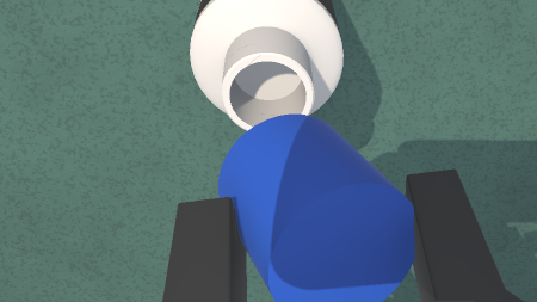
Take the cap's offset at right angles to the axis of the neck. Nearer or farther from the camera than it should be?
nearer
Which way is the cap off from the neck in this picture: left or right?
right
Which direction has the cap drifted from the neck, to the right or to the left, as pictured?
It has drifted to the right.
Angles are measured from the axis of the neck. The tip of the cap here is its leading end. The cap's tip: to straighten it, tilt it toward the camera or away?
Toward, by 6°.
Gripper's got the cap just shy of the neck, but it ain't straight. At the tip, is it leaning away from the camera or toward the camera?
Away
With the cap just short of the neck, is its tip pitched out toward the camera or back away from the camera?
Back away from the camera
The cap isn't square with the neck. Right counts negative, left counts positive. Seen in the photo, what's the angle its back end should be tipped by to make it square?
19°
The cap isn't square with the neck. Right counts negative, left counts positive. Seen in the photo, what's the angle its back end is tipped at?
-19°
